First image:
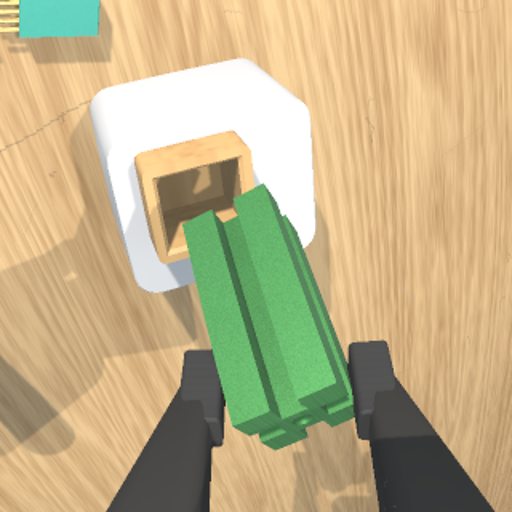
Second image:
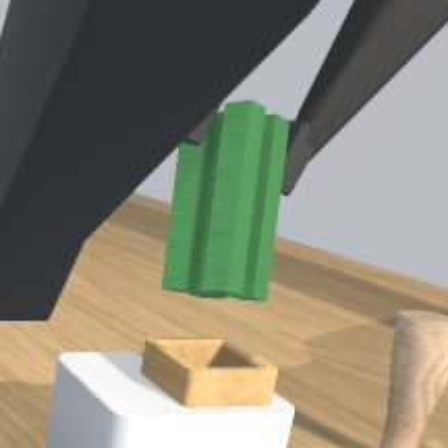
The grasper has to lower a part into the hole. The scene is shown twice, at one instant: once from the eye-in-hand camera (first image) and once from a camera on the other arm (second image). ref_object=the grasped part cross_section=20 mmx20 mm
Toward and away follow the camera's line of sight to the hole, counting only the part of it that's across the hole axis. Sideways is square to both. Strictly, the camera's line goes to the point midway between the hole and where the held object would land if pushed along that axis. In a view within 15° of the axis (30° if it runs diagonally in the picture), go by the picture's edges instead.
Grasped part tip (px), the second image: (213, 294)
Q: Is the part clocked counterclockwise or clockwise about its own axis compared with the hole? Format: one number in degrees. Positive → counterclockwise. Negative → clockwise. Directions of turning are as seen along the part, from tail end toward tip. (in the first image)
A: +24
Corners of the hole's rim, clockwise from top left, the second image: (159, 341), (222, 341), (263, 365), (196, 366)
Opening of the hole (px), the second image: (210, 353)
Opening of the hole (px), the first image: (203, 206)
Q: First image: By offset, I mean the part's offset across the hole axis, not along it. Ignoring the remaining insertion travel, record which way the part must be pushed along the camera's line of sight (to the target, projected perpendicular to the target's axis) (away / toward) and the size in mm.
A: Away, 1.3 mm
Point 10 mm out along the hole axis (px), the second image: (216, 318)
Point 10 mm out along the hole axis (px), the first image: (215, 226)
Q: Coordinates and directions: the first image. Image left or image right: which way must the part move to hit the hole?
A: Image left
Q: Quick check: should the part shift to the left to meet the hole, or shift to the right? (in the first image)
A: It should shift to the left.
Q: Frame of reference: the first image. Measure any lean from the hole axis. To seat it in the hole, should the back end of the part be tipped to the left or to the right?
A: right
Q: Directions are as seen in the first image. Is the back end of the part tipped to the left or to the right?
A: left
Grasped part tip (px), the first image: (241, 227)
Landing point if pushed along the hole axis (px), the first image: (218, 192)
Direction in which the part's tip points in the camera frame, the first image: [-0.27, -0.72, 0.64]
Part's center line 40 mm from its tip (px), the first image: (291, 383)
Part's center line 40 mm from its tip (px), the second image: (232, 145)
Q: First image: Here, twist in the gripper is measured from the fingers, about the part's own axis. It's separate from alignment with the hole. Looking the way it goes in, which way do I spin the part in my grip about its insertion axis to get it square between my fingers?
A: Clockwise
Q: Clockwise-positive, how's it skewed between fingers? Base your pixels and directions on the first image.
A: -21°
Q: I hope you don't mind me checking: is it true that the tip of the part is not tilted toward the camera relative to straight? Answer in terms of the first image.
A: No
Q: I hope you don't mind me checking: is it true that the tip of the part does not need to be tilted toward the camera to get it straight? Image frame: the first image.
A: Yes
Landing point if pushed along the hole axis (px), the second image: (202, 356)
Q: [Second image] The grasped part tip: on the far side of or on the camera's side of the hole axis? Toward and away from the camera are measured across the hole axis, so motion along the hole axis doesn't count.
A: Camera's side
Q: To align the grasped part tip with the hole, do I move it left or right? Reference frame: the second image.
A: Right
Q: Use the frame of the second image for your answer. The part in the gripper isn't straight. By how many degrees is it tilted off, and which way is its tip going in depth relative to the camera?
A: 18°, tip toward the camera
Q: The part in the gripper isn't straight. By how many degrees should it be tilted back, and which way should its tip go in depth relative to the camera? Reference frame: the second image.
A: 18°, tip away from the camera
